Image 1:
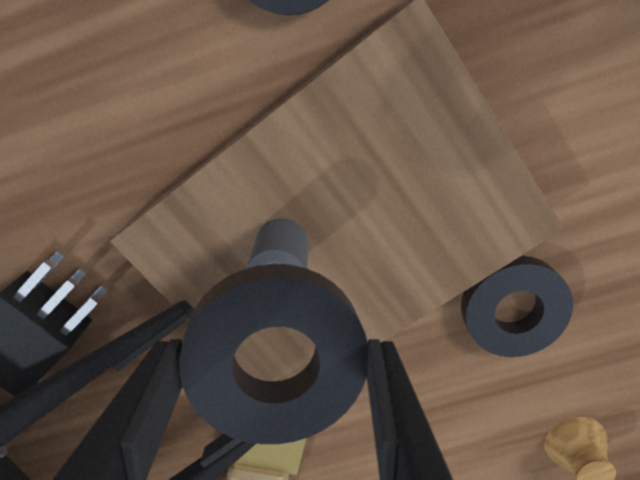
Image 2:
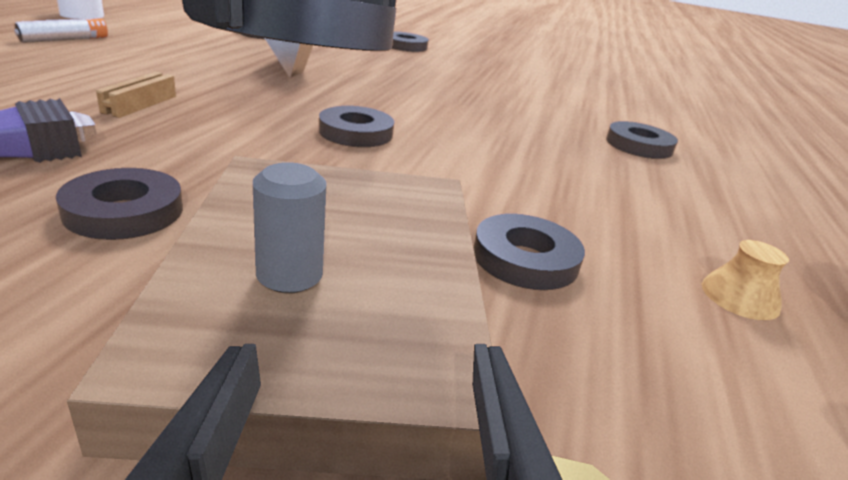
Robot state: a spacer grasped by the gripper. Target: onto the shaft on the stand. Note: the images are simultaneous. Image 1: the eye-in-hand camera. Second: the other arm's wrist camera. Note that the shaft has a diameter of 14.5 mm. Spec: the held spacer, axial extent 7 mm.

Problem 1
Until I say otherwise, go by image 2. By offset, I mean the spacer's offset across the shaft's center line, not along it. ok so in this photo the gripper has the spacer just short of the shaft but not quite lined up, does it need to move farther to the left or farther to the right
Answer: farther to the left
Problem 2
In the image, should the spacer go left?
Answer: Yes
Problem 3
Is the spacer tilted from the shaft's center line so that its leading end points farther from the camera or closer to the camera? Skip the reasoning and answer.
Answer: closer
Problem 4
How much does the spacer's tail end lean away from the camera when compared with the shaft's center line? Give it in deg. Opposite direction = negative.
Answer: 8
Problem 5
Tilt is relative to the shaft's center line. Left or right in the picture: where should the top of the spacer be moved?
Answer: Left
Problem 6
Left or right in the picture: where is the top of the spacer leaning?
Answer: Right
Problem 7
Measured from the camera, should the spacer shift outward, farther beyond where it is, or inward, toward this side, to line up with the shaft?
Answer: Inward
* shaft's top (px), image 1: (274, 282)
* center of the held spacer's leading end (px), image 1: (274, 345)
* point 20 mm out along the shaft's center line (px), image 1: (266, 328)
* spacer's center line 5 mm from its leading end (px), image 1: (276, 359)
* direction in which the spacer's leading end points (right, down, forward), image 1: [-0.13, -0.32, 0.94]
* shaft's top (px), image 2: (290, 173)
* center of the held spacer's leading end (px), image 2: (300, 36)
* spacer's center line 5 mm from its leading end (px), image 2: (302, 5)
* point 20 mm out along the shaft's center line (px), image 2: (290, 71)
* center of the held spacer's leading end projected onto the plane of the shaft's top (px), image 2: (298, 170)
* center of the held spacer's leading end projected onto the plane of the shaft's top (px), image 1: (284, 283)
